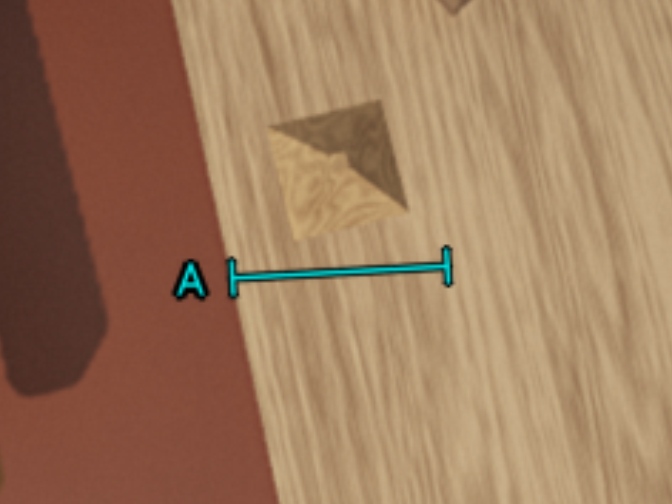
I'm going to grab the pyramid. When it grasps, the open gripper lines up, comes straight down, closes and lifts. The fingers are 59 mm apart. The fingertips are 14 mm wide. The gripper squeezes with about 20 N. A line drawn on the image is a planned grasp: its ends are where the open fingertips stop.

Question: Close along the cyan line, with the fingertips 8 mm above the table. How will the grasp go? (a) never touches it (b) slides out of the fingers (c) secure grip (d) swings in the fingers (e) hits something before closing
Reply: a
